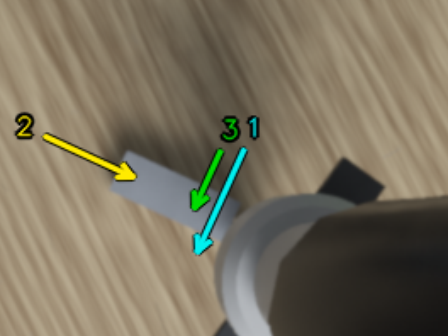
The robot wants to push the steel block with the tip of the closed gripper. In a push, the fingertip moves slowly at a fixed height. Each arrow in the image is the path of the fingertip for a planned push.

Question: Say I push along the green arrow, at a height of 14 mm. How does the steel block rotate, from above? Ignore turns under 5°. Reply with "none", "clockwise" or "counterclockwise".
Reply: clockwise
